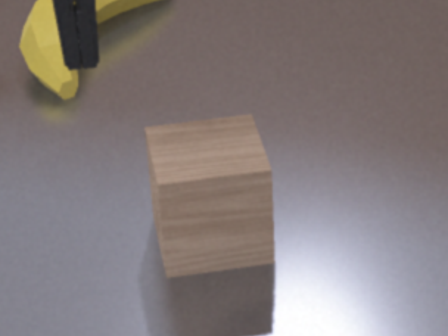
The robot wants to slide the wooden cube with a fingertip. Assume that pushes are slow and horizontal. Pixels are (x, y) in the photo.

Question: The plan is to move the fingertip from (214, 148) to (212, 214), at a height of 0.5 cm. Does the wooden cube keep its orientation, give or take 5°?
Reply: Yes
